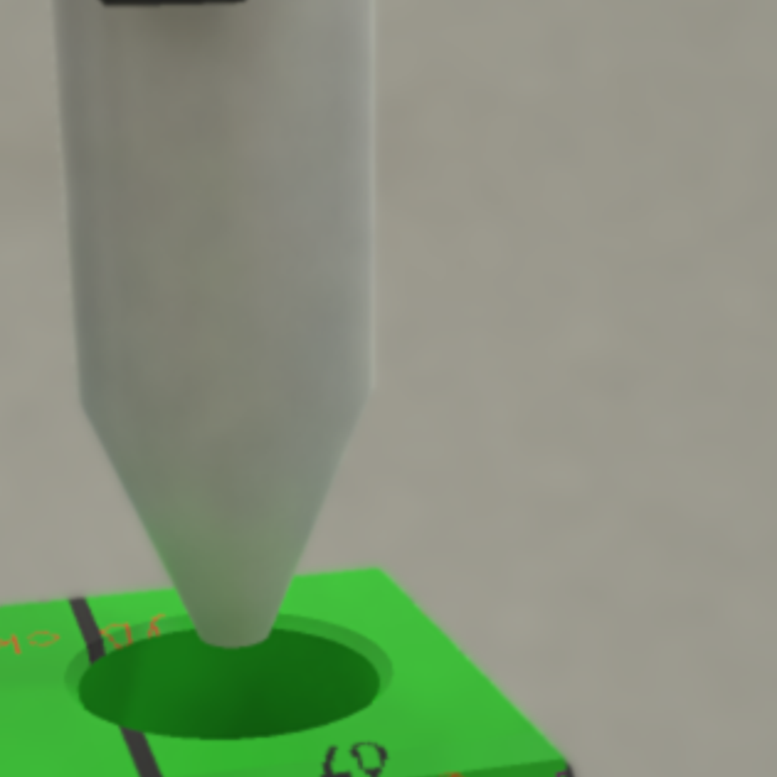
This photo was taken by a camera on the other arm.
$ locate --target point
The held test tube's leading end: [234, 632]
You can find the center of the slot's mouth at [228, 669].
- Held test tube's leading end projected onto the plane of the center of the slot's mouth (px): [234, 666]

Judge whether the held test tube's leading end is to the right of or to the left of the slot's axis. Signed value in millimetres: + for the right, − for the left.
0.5
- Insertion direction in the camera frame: [0.02, 0.94, 0.33]

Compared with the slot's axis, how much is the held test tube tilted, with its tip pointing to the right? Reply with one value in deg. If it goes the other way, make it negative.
0.6
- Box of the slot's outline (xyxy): [77, 615, 379, 733]

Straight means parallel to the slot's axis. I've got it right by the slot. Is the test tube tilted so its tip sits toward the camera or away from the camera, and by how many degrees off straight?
Tip away from the camera, 2.1°

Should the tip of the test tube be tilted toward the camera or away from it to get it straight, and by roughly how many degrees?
Toward the camera, 2.1°
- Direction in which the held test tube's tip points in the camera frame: [0.03, 0.93, 0.37]
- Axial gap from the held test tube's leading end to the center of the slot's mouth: 2.8 mm
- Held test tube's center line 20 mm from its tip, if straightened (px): [227, 370]
